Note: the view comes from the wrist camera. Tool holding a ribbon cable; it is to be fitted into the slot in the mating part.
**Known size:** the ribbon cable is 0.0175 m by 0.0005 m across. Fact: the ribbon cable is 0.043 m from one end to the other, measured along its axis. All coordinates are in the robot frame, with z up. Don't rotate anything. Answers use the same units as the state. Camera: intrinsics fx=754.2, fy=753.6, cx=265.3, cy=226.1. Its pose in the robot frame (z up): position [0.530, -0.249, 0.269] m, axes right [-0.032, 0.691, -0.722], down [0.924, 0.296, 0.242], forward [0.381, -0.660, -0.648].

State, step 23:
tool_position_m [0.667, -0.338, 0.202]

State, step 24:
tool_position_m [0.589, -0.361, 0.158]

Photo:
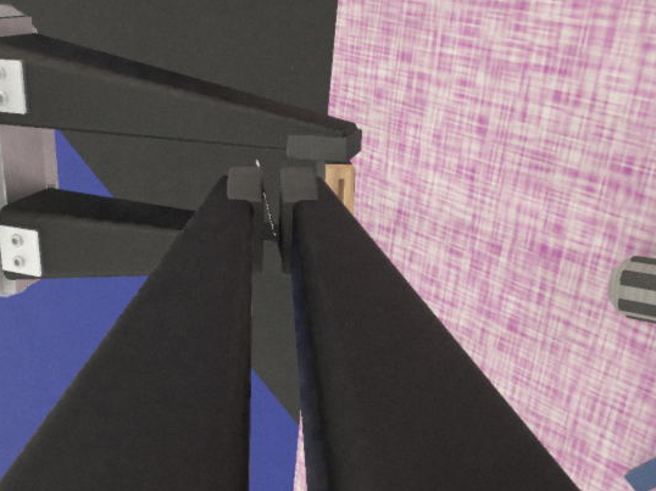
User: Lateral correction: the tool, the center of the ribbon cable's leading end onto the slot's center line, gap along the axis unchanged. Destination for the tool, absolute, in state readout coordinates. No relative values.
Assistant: [0.601, -0.345, 0.140]
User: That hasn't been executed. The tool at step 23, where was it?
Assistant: [0.667, -0.338, 0.202]
